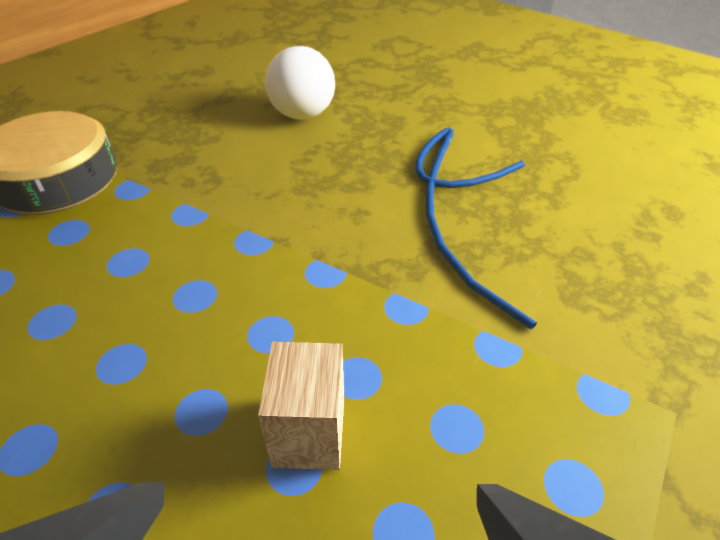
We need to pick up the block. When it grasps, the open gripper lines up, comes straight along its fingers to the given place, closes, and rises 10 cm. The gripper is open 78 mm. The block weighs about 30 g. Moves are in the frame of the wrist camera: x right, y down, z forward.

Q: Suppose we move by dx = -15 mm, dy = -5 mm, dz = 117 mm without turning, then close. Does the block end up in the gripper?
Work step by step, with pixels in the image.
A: Open fingertips: (223, 379) and (390, 380)
Their height above the table: 20 mm
Way in: clear.
The fingers overlap it by 39 mm from their tips.
Width at the pads: 30 mm
Once gripped, the pads press on it head-on.
Weight: about 30 g
Center of mass: (306, 406)
The pads can hold that.
Answer: Yes

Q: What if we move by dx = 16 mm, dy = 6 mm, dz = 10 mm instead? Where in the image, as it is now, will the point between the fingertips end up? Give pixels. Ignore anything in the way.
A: (384, 501)

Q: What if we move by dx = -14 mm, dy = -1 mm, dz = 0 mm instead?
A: (262, 490)

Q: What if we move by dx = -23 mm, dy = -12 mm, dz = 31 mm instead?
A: (252, 414)

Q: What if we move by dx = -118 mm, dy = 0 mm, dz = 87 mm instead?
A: (46, 406)
